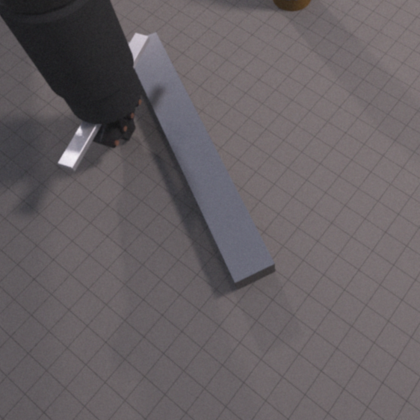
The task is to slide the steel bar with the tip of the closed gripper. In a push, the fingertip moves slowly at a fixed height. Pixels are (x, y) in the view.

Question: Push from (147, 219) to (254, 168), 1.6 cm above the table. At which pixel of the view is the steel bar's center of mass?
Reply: (192, 148)

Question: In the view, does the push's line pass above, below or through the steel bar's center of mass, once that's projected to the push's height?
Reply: Below it

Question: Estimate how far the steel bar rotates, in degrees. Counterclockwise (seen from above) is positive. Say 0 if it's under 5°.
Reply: 28
